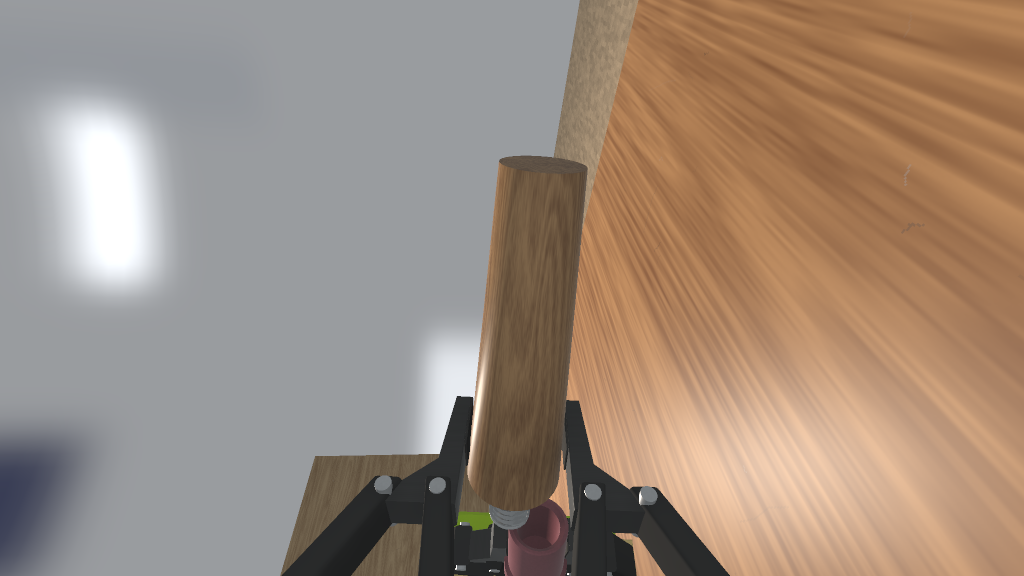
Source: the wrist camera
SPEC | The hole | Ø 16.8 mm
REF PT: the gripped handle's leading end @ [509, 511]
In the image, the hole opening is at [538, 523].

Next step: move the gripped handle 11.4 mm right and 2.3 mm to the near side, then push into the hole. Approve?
No. Tilt the gripped handle's back end 3° left and 4° to the near side, pivoting on its tip. Then make that move, and push it straight in.
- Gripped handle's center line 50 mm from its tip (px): [518, 412]
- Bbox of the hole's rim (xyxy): [516, 502, 560, 546]
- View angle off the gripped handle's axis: 35°
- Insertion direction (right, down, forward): [-0.02, 0.86, 0.51]
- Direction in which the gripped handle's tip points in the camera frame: [-0.07, 0.89, 0.45]
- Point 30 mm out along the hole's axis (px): [542, 473]
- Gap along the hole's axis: 2.7 mm
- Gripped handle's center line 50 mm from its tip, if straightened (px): [511, 419]
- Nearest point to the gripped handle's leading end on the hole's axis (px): [538, 519]
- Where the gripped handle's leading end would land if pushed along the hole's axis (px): [509, 515]
